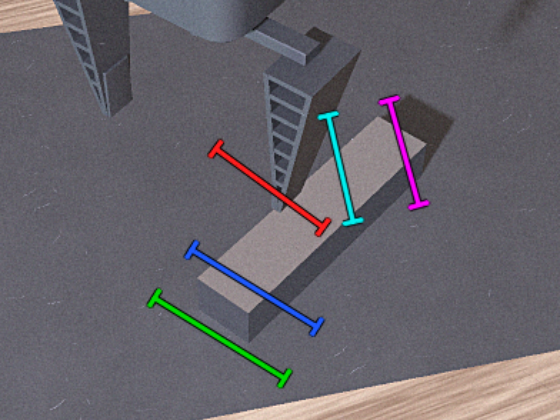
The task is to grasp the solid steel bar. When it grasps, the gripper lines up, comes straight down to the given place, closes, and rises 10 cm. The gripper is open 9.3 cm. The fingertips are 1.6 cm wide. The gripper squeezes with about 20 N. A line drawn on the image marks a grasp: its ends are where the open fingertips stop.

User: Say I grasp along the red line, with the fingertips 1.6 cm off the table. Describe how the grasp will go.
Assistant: A finger hits the solid steel bar on the way in.
